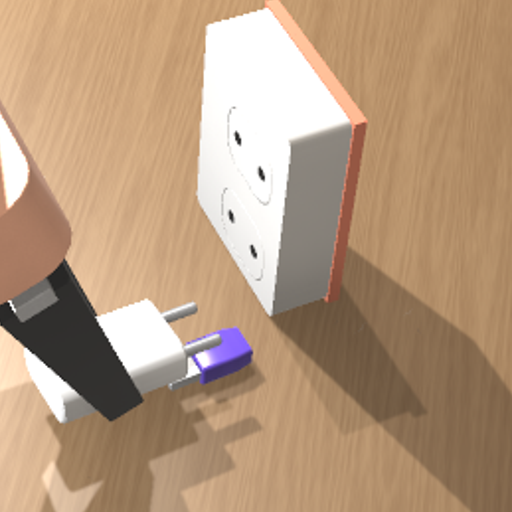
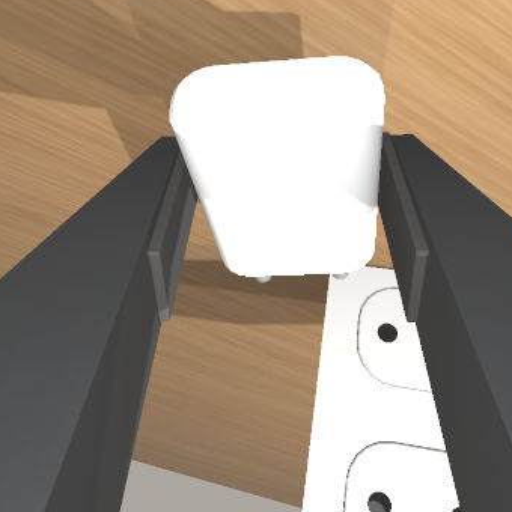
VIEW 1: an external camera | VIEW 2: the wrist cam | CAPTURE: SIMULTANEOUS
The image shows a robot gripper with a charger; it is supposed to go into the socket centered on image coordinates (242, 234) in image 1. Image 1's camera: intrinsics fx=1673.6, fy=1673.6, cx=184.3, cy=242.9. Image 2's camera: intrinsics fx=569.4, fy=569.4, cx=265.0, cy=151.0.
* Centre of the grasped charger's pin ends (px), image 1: (207, 322)
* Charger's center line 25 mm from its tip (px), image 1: (144, 345)
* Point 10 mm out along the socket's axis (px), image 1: (218, 241)
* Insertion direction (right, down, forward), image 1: [0.91, -0.29, 0.30]
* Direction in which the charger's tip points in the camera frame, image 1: [0.89, -0.31, 0.33]
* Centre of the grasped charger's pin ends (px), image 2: (301, 273)
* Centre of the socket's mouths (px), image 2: (422, 337)
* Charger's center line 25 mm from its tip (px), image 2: (293, 221)
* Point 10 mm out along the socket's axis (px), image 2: (427, 323)
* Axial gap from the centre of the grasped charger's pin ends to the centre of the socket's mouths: 29.9 mm
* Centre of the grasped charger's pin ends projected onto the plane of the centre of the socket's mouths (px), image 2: (304, 320)
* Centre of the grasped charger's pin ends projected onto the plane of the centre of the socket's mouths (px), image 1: (282, 297)
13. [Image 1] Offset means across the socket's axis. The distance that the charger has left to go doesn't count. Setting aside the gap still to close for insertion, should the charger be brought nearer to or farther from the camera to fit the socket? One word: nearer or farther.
farther
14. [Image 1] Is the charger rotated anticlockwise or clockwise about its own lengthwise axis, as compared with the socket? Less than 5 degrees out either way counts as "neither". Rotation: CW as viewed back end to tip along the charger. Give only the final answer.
Anticlockwise
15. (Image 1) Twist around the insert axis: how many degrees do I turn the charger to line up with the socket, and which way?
9.1°, clockwise
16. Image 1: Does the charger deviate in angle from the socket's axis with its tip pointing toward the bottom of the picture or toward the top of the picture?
Up
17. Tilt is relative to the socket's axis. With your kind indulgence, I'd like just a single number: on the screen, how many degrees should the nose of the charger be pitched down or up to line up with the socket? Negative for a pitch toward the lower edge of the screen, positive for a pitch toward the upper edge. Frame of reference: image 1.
-1.5°
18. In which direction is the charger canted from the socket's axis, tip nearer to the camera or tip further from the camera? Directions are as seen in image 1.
Further
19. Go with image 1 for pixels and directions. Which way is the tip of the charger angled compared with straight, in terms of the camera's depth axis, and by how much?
Away from the camera, 1.9°
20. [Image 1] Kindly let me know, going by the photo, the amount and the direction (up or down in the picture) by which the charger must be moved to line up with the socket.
Up, 26.8 mm
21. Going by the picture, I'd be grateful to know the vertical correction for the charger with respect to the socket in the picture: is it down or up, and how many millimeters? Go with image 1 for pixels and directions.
Up, 26.8 mm
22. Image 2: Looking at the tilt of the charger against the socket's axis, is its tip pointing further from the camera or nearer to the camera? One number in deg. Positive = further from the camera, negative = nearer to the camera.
+0.9
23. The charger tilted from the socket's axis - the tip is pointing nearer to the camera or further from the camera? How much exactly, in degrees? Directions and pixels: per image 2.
Further, 0.9 degrees
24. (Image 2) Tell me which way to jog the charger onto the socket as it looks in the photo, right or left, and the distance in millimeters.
Right, 33.1 millimeters
